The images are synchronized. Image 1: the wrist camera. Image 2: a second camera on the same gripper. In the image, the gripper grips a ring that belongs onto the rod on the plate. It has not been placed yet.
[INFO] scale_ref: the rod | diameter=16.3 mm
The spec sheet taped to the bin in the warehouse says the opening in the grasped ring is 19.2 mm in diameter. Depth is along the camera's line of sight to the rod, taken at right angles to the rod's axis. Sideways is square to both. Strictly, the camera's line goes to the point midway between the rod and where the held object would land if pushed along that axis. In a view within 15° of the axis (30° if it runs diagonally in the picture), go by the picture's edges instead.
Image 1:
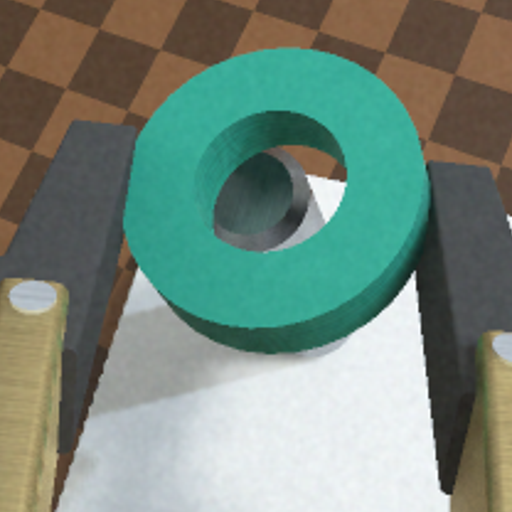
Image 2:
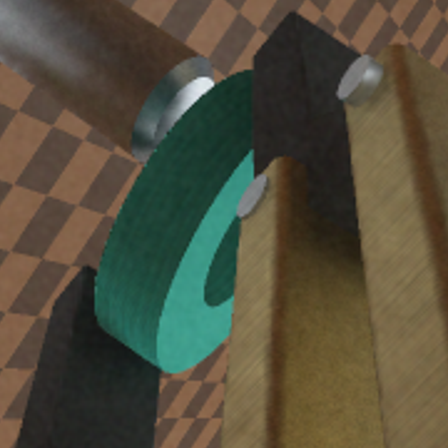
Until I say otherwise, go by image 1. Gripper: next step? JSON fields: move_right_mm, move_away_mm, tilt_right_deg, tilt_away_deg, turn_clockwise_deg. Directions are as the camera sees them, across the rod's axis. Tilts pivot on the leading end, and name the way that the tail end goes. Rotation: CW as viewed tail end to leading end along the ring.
{"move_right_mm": -3.1, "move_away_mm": 8.4, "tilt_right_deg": 0, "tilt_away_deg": -5, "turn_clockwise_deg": 0}
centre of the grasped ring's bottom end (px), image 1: (285, 211)
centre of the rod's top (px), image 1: (249, 192)
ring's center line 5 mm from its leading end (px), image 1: (276, 194)
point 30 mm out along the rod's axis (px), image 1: (199, 99)
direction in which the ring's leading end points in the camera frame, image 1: [0.20, 0.53, 0.82]
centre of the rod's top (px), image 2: (184, 117)
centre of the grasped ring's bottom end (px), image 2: (188, 201)
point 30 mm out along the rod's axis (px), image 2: (368, 243)
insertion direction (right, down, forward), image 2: [-0.76, -0.49, 0.43]
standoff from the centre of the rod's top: 8.4 mm
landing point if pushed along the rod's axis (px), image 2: (139, 167)
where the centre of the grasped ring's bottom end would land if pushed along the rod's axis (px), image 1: (295, 232)
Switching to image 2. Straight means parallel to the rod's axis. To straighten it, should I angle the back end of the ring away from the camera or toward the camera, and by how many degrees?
Toward the camera, 3 degrees
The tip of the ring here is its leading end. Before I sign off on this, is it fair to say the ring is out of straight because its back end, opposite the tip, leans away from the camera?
Yes
